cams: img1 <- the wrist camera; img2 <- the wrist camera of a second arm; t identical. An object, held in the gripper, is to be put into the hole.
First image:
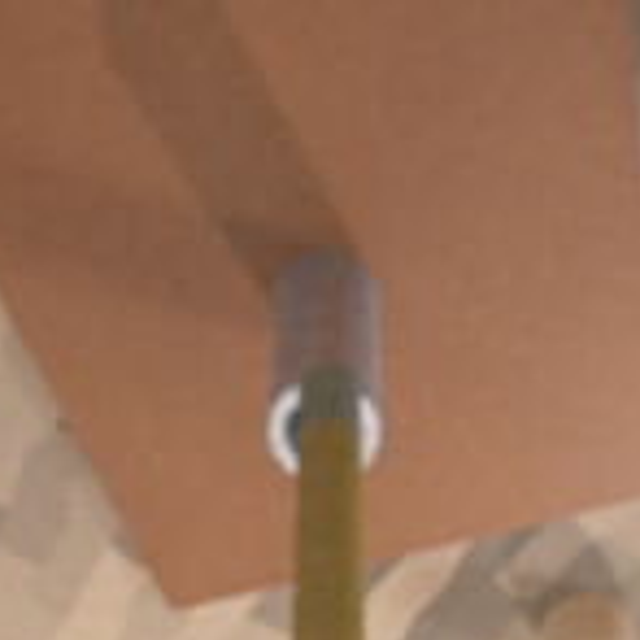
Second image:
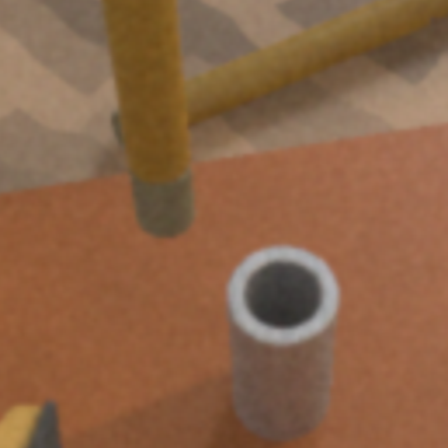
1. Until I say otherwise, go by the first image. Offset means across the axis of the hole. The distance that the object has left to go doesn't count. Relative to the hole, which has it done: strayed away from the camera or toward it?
toward
